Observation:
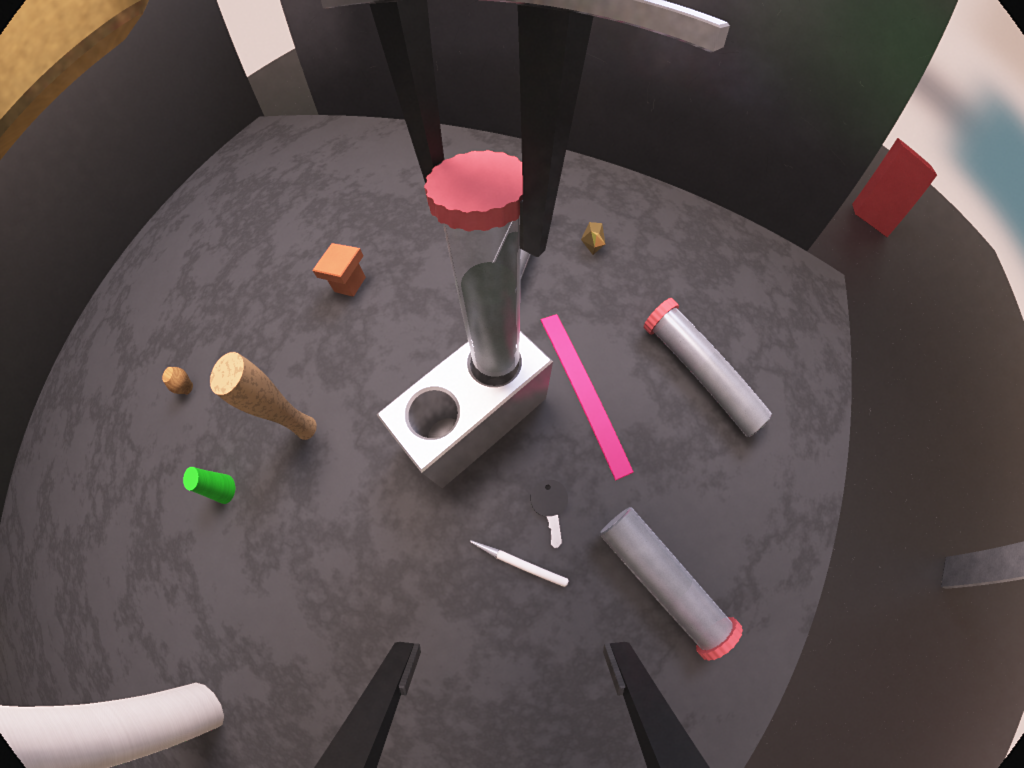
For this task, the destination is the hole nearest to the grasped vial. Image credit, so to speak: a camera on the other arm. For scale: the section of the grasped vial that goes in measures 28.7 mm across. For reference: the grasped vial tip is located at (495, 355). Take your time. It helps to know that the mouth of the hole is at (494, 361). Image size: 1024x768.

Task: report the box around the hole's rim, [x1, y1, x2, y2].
[469, 340, 518, 384]

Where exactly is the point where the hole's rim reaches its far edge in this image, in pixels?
(491, 340)

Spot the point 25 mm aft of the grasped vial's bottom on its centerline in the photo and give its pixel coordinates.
(493, 334)

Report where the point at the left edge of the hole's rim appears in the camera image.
(469, 364)

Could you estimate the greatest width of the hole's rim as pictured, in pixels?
49

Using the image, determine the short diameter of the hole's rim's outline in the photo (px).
44

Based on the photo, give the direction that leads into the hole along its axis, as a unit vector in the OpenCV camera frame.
[0.01, 0.40, 0.92]

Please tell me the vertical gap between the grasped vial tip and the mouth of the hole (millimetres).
7

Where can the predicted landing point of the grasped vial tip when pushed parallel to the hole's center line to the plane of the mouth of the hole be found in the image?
(496, 360)

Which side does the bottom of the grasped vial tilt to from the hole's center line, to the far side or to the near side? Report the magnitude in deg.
0°

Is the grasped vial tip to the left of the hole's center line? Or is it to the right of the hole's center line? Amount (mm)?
1 mm right
